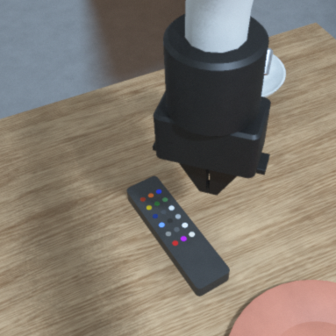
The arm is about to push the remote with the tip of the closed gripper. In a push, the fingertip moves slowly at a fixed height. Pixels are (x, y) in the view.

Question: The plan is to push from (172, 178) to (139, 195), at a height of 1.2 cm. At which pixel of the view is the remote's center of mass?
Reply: (175, 231)

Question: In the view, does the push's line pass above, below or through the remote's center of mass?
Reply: Above it

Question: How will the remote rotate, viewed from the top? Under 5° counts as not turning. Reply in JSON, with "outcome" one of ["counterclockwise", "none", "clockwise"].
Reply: {"outcome": "counterclockwise"}
